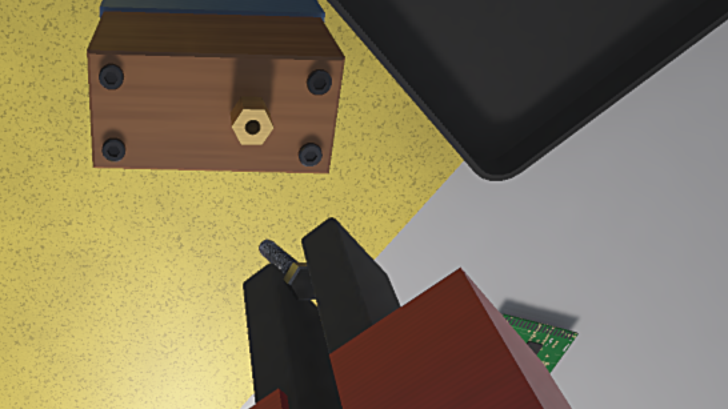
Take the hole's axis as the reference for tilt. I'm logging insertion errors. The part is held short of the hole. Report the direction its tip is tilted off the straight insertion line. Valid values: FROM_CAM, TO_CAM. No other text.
FROM_CAM

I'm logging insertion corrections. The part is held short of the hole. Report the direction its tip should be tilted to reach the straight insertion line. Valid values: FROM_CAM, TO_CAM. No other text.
TO_CAM

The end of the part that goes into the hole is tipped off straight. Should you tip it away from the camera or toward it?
toward

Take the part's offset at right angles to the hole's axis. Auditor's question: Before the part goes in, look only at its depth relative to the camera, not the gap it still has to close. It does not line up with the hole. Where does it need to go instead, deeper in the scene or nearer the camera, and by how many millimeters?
Nearer the camera, 0.8 mm

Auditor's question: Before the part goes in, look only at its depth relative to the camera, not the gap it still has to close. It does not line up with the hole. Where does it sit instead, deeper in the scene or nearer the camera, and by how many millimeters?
Deeper in the scene, 0.8 mm

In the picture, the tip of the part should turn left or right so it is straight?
right

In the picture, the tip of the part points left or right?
left

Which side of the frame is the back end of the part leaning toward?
Right

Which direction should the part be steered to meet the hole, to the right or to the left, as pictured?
It should be steered to the right.
